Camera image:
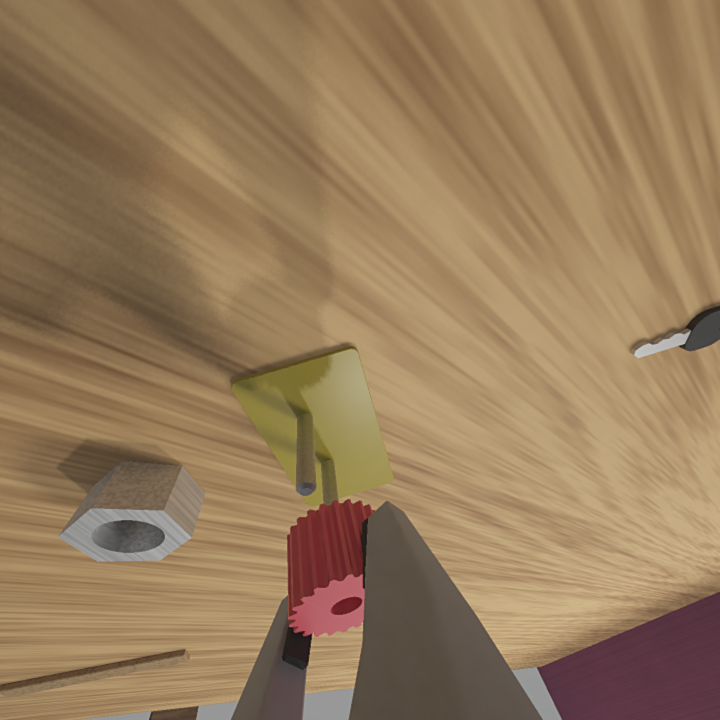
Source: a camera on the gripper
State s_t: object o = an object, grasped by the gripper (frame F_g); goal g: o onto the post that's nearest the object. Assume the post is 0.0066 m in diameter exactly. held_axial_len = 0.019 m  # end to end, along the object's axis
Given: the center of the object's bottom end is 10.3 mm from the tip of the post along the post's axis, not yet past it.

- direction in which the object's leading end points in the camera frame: [-0.25, -0.44, 0.86]
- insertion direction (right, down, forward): [-0.17, -0.53, 0.83]

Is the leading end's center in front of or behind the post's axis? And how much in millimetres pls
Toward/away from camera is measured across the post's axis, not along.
behind, 5.4 mm
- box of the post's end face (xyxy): [299, 488, 312, 495]
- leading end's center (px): [334, 530]

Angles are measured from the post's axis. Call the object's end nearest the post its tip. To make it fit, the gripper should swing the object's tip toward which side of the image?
Right
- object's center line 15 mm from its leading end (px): [343, 587]
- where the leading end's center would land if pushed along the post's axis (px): [331, 498]

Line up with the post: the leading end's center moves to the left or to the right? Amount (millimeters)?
left, 7.9 mm

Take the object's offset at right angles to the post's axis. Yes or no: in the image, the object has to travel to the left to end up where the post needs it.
Yes
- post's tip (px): [306, 492]

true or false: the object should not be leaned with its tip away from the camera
true

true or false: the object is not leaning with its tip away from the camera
false
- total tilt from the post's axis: 7°
